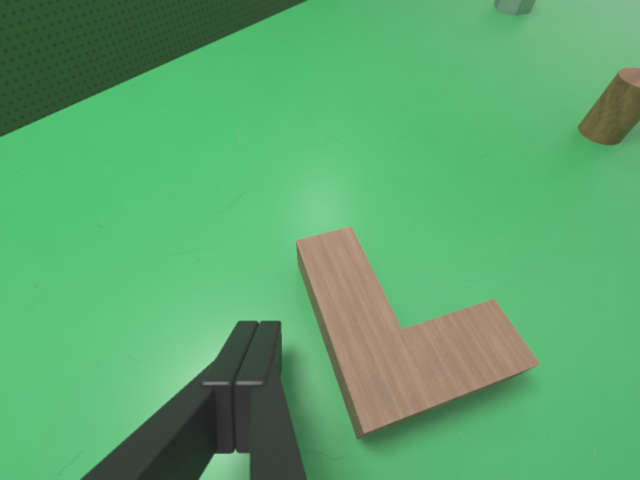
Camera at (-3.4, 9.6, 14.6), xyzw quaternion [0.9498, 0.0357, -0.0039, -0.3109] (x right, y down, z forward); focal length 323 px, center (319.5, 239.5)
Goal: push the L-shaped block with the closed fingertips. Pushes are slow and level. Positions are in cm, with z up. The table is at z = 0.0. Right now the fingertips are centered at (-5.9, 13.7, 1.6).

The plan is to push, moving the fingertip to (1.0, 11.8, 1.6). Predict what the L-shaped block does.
It slides, and turns counterclockwise by about 35° (seen from above).
